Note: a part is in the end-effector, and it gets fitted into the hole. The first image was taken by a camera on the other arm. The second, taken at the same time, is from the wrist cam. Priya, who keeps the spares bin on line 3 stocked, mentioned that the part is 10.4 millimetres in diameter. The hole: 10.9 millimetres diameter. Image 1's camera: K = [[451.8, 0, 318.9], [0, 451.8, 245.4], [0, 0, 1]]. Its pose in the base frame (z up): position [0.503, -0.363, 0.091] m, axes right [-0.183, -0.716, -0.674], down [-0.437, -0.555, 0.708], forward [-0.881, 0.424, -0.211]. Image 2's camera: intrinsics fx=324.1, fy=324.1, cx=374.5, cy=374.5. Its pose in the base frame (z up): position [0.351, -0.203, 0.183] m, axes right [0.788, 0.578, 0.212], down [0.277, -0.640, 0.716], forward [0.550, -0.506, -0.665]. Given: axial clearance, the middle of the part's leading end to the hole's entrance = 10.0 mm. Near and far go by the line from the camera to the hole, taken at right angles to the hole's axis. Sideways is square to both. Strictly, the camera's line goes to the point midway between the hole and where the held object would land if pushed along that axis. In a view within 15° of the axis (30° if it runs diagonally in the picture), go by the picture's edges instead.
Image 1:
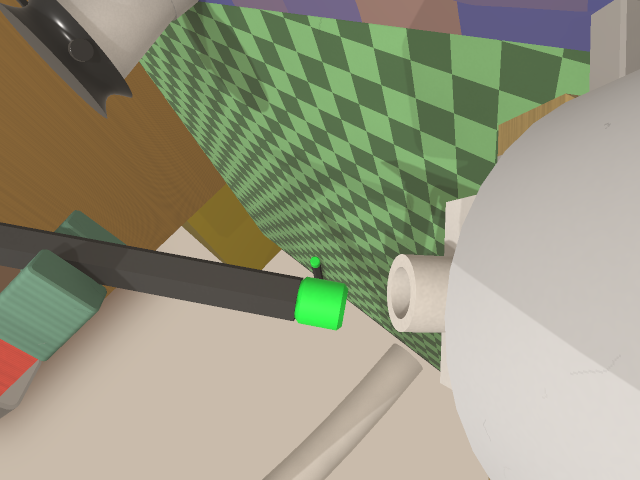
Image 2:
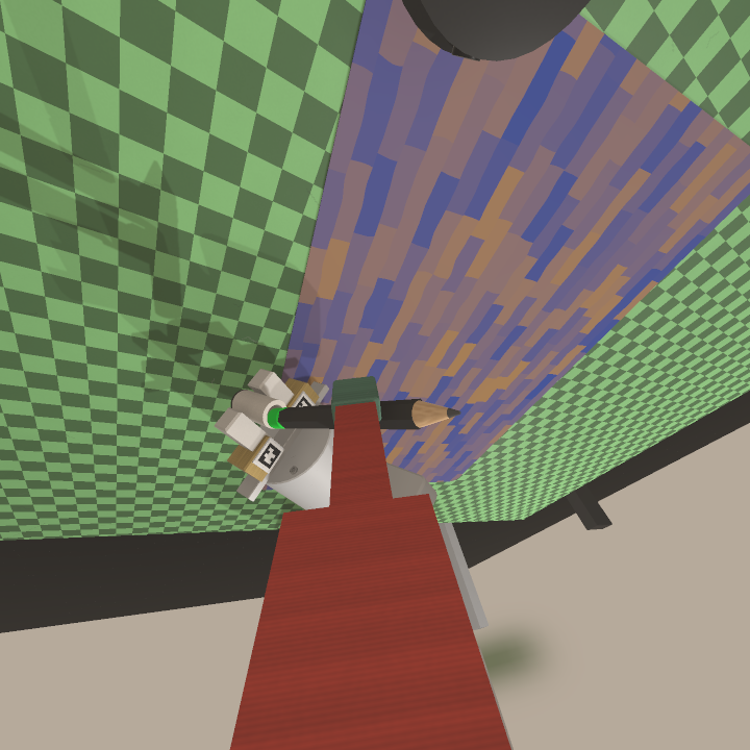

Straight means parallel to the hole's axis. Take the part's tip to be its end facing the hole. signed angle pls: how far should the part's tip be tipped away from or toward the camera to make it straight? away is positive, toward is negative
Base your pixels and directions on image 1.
+14.5°

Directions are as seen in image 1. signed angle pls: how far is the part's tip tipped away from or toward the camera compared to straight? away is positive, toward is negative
-14.5°

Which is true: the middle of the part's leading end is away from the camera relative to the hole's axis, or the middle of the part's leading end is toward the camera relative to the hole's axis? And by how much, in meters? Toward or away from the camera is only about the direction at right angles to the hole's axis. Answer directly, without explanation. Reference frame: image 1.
Away, 0.0072 m

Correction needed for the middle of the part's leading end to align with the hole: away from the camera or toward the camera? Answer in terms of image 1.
Toward

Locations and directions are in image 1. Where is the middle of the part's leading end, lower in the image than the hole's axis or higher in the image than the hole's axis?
Lower

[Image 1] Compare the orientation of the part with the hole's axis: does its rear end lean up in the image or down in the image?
Up
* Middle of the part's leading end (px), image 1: (345, 307)
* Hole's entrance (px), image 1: (400, 292)
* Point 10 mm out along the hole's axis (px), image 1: (354, 291)
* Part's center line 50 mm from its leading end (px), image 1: (128, 267)
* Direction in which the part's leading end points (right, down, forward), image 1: [0.98, 0.17, -0.07]
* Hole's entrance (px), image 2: (275, 414)
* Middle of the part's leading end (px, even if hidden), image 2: (275, 418)
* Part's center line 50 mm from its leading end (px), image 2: (340, 416)
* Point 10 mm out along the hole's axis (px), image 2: (287, 418)
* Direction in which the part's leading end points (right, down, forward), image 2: [-0.74, 0.10, 0.66]
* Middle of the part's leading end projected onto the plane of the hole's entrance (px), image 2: (263, 413)
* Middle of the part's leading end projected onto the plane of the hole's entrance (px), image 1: (388, 308)
